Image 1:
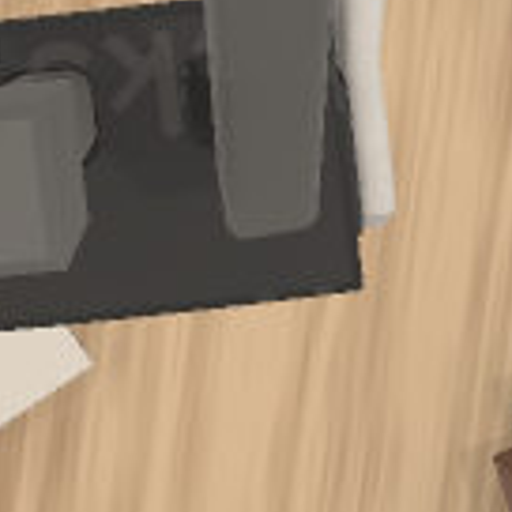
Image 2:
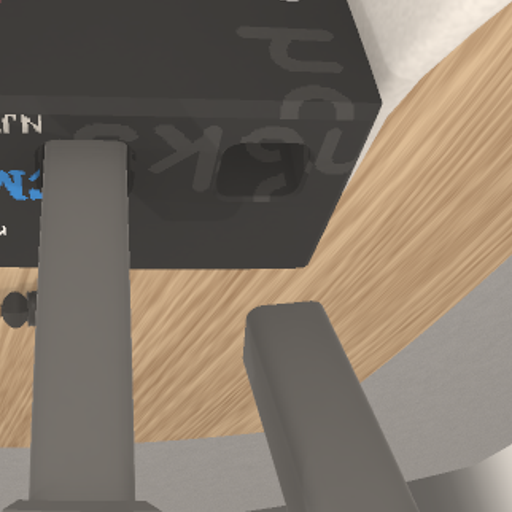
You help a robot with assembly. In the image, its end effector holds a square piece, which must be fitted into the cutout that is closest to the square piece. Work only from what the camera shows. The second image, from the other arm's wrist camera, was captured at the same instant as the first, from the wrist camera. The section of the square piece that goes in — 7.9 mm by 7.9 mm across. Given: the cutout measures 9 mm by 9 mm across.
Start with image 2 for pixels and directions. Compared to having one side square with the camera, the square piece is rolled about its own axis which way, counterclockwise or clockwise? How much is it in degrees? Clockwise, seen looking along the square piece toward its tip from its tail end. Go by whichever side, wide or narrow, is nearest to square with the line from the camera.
22 degrees clockwise

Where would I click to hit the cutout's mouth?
[262, 173]

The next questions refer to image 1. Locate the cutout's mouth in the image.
[233, 98]

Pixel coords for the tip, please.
[267, 191]

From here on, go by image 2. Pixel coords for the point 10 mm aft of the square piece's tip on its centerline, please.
[309, 402]

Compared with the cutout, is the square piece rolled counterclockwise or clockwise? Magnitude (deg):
3 degrees counterclockwise

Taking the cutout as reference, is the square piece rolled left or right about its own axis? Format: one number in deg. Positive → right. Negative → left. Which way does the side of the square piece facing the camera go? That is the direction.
-3

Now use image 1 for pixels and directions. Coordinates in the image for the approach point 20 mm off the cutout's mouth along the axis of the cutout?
[237, 116]

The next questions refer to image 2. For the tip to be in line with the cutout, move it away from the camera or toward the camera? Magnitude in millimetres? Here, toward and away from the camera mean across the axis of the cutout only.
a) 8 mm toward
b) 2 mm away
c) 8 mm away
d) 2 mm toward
a

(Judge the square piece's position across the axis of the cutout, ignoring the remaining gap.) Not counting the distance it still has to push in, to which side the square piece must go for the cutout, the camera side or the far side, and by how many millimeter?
To the camera side, 8 mm.

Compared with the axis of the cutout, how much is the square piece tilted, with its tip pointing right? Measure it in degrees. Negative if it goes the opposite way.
-9

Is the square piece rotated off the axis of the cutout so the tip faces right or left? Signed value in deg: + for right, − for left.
-9

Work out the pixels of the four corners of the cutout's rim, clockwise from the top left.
[226, 145], [316, 146], [295, 199], [212, 199]

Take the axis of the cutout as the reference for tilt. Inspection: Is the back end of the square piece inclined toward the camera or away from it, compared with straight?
The back end is inclined 26° toward the camera.

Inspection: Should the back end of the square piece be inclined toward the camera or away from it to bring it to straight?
The back end should be inclined 26° away from the camera.

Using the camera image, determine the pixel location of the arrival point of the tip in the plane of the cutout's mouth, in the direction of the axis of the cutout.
[265, 215]

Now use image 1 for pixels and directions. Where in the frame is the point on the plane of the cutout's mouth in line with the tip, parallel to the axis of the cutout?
[261, 172]

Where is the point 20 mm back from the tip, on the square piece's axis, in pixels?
[266, 103]

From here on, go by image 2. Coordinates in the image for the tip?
[283, 335]

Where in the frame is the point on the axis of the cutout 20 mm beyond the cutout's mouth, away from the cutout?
[290, 356]

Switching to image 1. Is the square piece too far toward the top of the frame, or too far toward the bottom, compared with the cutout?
Too far toward the bottom
